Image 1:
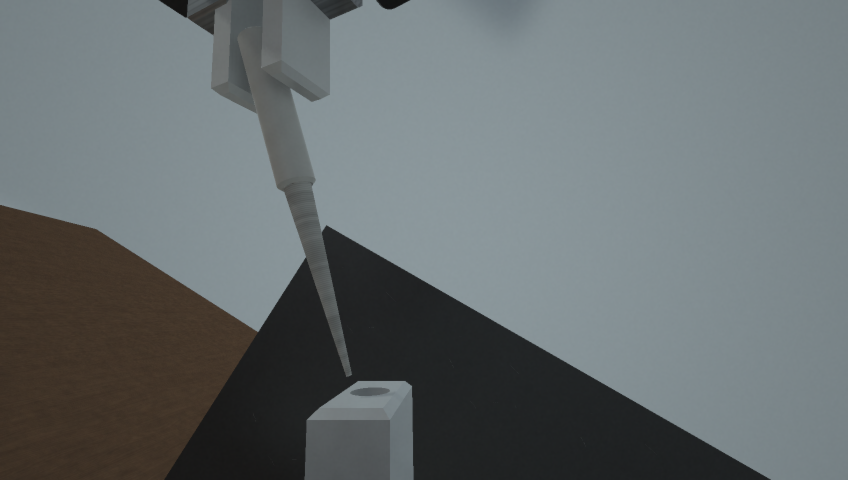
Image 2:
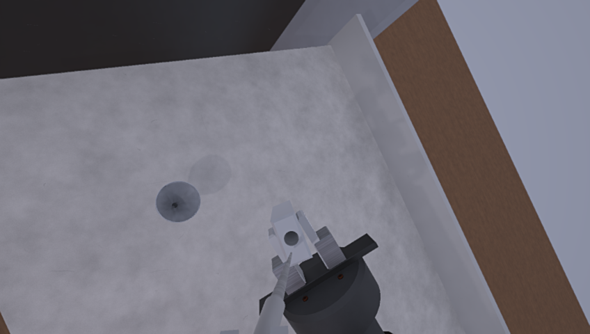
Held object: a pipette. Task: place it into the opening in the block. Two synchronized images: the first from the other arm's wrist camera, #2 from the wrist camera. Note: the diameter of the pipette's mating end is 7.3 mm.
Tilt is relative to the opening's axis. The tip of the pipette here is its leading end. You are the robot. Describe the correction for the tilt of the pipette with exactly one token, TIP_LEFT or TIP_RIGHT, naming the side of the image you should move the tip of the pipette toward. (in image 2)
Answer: TIP_LEFT
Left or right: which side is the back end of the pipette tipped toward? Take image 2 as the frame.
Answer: Left
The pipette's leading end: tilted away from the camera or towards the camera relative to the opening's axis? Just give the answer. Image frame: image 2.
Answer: towards
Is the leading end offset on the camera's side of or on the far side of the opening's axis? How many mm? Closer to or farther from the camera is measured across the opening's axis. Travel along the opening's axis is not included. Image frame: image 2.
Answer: 8.6 mm to the far side
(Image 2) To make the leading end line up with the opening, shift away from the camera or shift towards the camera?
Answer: towards
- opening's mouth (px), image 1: (370, 391)
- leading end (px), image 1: (349, 375)
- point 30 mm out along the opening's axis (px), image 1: (370, 280)
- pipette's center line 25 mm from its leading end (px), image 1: (323, 280)
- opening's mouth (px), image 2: (291, 238)
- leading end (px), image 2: (291, 253)
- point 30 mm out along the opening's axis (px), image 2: (293, 251)
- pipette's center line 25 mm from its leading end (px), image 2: (284, 273)
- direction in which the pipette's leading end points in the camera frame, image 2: [0.13, -0.17, 0.98]
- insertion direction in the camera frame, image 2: [-0.07, 0.02, 1.00]
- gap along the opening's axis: 5.5 mm
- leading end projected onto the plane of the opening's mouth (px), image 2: (291, 250)
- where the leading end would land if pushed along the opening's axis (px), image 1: (348, 398)
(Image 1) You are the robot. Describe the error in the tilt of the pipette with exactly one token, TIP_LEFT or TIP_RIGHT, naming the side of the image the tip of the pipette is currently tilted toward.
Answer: TIP_RIGHT
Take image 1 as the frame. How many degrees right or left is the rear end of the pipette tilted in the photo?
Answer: 16° left.
